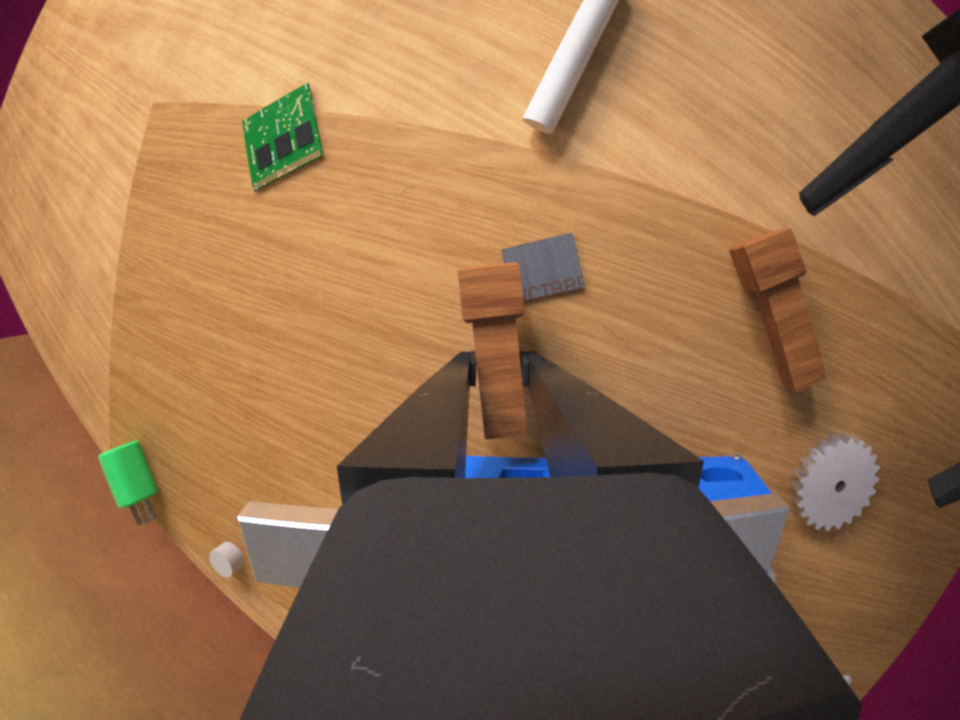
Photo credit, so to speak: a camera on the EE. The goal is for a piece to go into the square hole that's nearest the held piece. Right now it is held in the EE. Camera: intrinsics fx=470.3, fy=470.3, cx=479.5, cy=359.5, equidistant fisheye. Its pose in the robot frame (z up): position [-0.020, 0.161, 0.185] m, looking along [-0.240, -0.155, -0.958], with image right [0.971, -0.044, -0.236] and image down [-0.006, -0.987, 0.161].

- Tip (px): (505, 432)
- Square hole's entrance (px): (520, 476)
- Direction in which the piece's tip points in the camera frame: [0.11, 0.99, 0.06]
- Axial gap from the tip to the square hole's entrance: 15.4 mm
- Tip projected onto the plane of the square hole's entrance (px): (506, 468)
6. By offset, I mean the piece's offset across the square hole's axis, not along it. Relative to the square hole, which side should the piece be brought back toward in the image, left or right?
Right
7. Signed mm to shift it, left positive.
-5.6 mm
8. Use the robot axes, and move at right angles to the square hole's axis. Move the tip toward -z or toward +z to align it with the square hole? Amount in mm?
7.4 mm +z
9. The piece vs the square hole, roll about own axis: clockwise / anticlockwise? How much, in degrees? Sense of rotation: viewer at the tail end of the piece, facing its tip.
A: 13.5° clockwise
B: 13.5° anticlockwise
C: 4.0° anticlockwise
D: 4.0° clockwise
B
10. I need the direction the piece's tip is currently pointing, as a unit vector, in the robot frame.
[0.08, -0.99, 0.08]
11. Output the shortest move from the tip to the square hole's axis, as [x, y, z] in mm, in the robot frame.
[7.1, 0.1, 7.4]
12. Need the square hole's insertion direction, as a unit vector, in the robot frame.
[0.01, -1.00, 0.00]
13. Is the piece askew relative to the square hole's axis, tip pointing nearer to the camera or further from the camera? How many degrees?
5.3° nearer
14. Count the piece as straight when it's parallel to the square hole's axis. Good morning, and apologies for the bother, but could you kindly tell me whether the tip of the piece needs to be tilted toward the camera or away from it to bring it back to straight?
Away
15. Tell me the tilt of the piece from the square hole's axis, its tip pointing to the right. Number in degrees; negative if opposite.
3.4
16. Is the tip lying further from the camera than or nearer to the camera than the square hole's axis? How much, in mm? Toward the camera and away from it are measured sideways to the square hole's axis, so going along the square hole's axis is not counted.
8.6 mm further
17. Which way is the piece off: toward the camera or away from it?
Away from the camera, 8.6 mm.
